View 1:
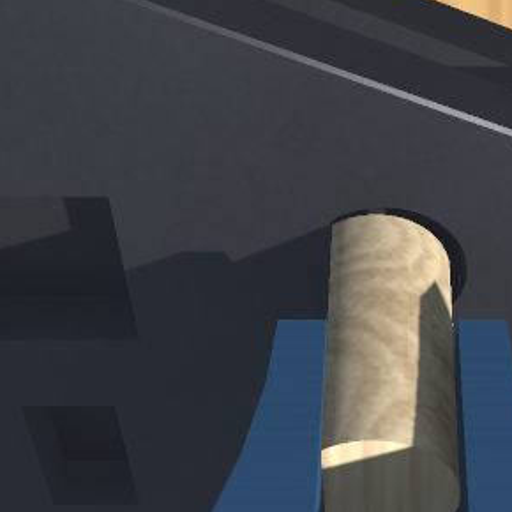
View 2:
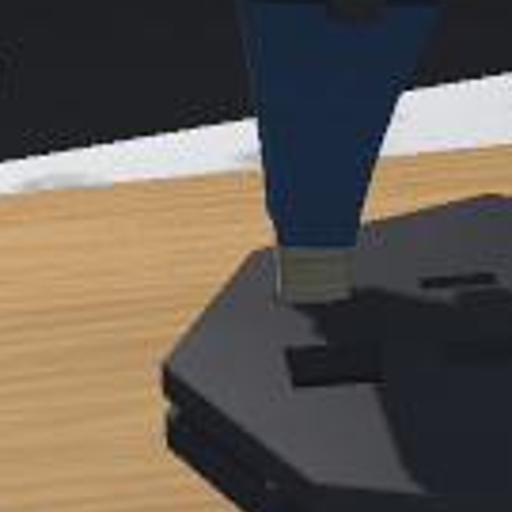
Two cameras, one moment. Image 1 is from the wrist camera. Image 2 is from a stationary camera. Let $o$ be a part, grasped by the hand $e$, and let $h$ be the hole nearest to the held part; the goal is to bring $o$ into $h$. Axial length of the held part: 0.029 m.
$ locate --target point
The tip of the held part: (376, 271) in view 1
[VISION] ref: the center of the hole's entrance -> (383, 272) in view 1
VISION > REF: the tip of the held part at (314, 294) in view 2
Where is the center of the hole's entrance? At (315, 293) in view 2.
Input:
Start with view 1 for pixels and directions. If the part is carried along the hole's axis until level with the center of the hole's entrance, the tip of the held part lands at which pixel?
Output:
(376, 270)
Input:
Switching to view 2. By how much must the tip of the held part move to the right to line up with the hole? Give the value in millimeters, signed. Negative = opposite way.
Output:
0.2
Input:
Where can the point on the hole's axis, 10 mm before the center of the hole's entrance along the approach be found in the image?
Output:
(313, 248)
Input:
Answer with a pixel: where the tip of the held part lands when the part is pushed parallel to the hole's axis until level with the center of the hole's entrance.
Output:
(314, 294)
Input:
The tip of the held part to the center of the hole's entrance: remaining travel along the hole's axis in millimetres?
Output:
0.1 mm
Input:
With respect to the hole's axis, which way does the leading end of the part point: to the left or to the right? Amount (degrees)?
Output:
0 degrees
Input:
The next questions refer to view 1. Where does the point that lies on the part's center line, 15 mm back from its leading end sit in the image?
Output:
(375, 379)
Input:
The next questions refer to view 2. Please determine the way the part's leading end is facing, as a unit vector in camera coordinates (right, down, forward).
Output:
[0.06, 0.94, 0.33]
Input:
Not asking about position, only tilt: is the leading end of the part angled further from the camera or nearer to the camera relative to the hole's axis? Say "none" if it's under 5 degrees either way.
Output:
none
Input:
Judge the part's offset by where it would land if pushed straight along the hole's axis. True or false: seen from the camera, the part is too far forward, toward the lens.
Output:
True
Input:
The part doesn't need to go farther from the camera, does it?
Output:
Yes, it does.
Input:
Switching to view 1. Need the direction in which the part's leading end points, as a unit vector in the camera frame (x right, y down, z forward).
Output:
[0.00, -0.73, 0.68]
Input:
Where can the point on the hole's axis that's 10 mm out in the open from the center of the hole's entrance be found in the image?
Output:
(383, 342)
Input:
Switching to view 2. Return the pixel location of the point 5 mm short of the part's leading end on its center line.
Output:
(313, 271)
